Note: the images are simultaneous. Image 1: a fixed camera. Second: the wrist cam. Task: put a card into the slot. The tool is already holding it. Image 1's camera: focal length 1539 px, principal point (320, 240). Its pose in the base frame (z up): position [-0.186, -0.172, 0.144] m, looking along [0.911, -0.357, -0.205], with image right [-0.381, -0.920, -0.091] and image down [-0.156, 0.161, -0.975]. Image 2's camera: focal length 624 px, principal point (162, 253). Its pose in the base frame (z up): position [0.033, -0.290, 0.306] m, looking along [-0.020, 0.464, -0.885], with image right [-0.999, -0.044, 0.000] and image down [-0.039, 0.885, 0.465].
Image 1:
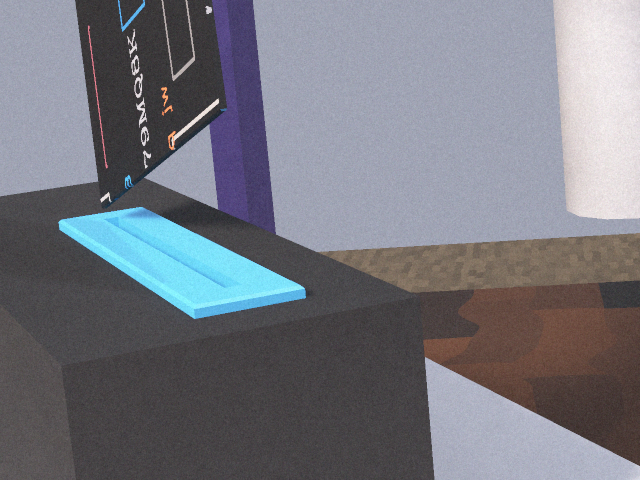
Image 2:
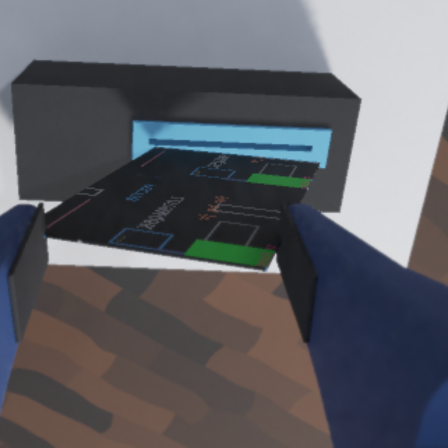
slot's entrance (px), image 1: (164, 247)
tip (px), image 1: (157, 165)
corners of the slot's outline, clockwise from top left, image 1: (103, 219), (118, 217), (242, 284), (224, 287)
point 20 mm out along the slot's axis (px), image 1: (147, 97)
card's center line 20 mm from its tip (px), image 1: (137, 18)
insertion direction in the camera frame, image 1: [0.09, 0.97, 0.20]
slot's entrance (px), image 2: (230, 145)
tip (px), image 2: (234, 155)
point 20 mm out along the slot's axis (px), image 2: (237, 165)
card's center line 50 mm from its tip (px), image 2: (187, 199)
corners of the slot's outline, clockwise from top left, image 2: (149, 138), (312, 145), (311, 151), (149, 145)
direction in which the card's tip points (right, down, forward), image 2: [0.34, -0.36, 0.87]
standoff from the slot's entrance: 11.0 mm
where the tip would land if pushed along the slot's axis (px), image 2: (231, 144)
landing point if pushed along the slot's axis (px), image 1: (166, 247)
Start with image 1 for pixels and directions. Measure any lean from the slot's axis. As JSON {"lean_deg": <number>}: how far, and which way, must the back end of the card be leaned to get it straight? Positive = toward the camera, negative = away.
{"lean_deg": 20}
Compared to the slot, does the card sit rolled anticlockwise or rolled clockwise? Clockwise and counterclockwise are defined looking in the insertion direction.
anticlockwise
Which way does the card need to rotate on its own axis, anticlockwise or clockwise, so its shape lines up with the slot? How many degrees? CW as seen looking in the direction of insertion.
clockwise, 3°
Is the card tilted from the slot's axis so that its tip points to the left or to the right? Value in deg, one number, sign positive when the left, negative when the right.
-1
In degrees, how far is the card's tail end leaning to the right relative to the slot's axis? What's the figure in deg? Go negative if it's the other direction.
-1
